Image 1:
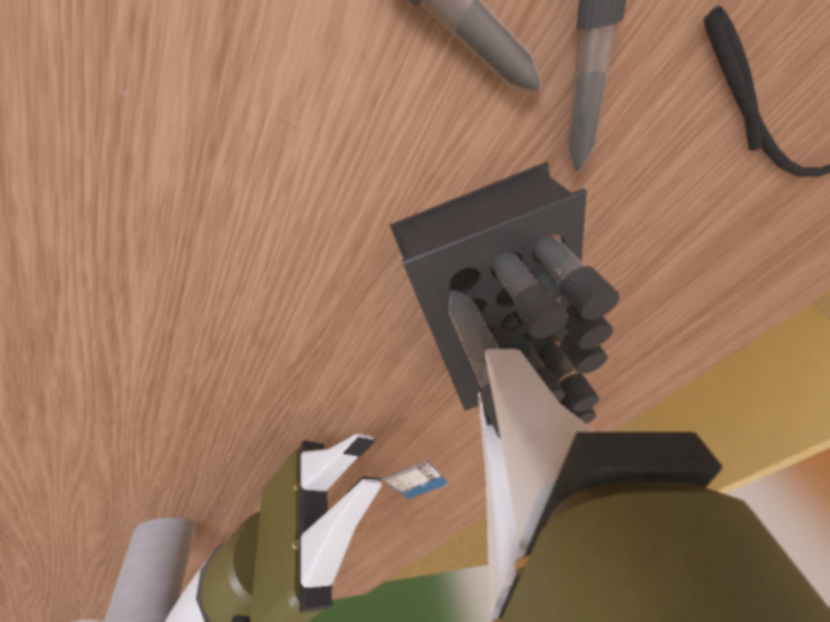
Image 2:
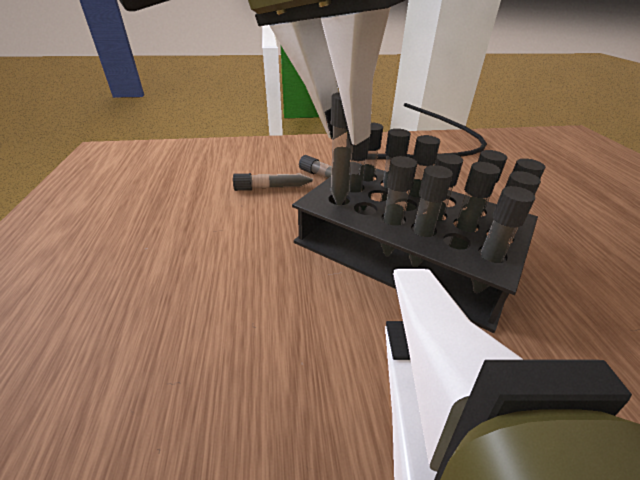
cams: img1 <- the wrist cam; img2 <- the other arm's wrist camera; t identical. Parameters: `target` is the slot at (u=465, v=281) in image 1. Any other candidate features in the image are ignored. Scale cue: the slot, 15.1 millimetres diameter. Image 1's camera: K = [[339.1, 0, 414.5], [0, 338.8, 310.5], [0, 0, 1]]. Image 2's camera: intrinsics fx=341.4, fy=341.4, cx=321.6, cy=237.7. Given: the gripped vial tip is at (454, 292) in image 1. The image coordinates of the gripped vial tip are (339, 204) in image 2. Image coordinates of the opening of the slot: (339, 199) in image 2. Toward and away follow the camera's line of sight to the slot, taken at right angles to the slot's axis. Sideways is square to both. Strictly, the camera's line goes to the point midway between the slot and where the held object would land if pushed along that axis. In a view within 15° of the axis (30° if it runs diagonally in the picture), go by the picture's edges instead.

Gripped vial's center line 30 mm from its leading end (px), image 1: (476, 340)
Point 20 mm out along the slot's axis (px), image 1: (481, 311)
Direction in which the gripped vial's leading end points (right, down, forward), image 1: [-0.22, -0.67, 0.71]
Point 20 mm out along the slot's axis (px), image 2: (341, 171)
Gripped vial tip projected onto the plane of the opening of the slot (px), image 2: (339, 205)
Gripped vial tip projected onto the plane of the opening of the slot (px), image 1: (453, 292)

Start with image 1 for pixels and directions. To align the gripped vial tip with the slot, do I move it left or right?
Right
